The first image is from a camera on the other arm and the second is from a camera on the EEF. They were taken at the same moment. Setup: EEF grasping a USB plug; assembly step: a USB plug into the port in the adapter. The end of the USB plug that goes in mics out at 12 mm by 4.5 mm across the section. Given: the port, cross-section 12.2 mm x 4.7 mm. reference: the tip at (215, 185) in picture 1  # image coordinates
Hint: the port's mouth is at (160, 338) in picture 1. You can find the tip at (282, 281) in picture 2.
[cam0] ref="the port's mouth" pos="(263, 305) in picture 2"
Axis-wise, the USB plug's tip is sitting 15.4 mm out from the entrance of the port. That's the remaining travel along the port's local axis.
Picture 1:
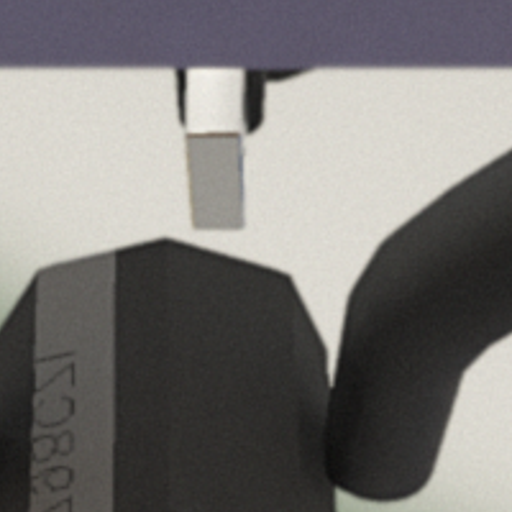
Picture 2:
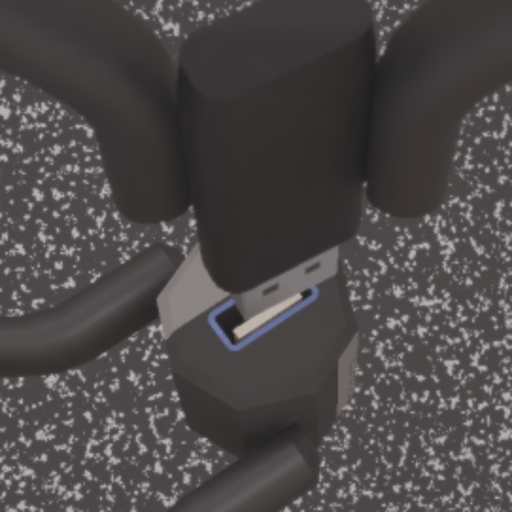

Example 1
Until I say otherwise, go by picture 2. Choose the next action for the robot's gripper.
Tilt the USB plug's tail end 2 degrees to the far side, pivoting on its tip. Turn it 6 degrees counterclockwise, as seen from its tail end. Move the USB plug 2.5 mm left and 3.9 mm to the far side. Then slide it straight in.
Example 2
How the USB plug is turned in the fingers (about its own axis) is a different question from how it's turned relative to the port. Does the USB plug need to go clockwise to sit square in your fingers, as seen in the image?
Yes
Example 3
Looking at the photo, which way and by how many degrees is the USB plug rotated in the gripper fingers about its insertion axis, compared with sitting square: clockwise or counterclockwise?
counterclockwise, 28°
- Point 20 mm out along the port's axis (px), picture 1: (159, 138)
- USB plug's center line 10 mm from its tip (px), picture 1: (218, 91)
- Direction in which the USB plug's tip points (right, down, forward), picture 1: [-0.03, 0.89, -0.46]
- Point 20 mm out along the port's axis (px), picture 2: (256, 235)
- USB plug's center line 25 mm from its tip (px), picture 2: (280, 184)
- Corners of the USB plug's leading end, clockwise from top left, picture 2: (226, 289), (318, 242), (337, 274), (245, 321)
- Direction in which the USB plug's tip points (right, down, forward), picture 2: [-0.02, 0.37, 0.93]
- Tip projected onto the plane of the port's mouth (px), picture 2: (286, 332)
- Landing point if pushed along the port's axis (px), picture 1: (219, 341)
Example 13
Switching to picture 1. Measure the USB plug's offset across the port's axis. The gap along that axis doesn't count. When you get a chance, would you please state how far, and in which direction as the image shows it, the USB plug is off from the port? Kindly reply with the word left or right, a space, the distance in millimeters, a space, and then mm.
right 4.6 mm
